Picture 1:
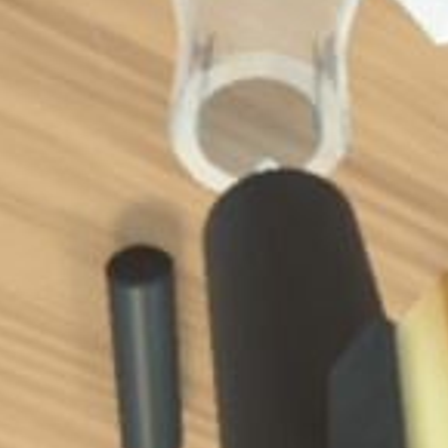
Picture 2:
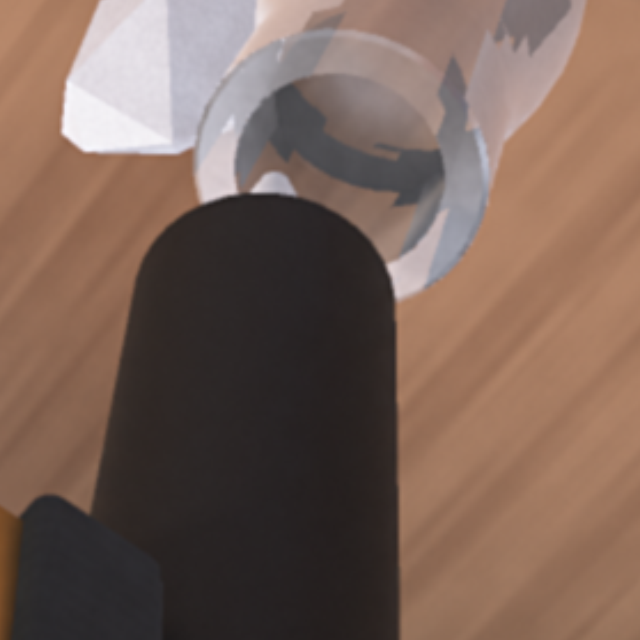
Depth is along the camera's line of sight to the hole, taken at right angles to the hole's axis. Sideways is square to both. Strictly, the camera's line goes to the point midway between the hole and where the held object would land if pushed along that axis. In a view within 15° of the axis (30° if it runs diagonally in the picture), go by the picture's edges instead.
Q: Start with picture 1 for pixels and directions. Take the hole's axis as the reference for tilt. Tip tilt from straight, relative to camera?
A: 9° away from the camera.

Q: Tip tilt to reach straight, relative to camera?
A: 9° toward the camera.

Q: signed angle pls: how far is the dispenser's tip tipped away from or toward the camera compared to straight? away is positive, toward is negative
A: +9°

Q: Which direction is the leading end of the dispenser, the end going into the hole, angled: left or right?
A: left

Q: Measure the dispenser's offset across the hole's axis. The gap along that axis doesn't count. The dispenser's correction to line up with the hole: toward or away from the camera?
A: Toward

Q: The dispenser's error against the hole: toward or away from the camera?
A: Away

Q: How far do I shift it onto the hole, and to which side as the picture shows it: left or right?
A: 1.1 mm to the left

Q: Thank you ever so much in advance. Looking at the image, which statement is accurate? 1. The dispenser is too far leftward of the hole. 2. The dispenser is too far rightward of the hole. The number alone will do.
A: 2

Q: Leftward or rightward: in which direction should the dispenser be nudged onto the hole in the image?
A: Leftward
